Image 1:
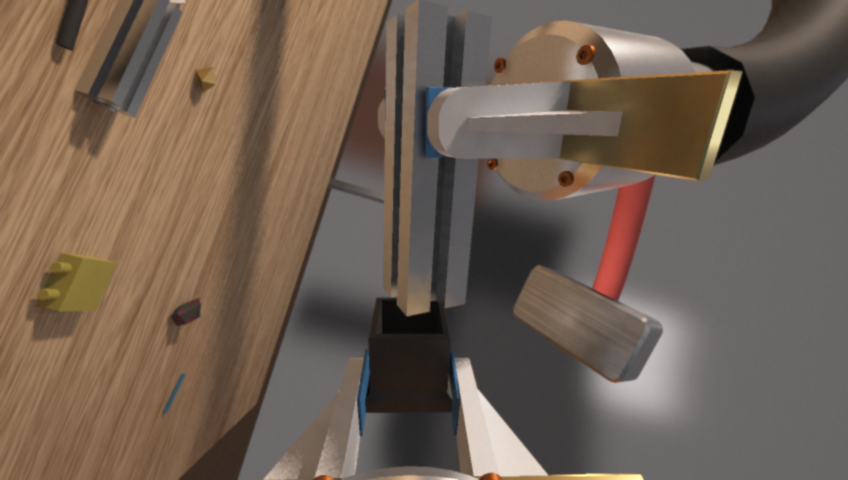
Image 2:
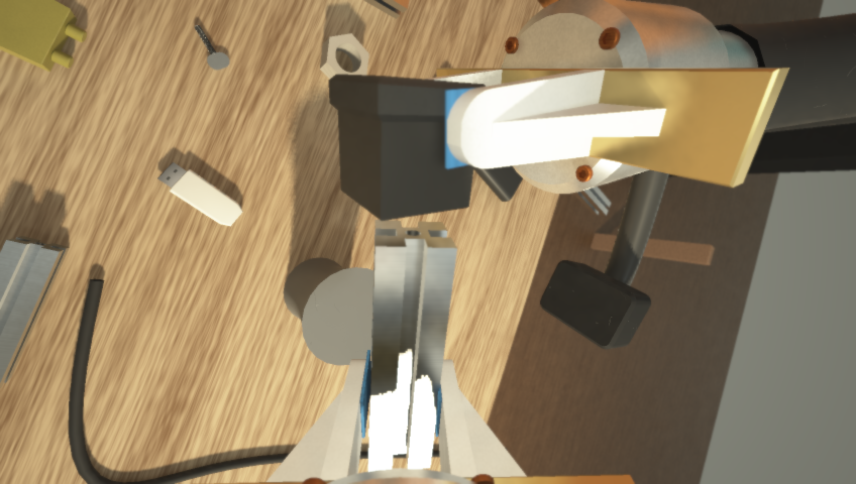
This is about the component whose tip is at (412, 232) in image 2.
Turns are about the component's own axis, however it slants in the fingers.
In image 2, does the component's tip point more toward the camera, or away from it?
toward
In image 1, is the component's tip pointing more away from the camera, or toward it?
away
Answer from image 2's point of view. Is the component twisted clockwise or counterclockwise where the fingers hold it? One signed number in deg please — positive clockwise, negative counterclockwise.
-5
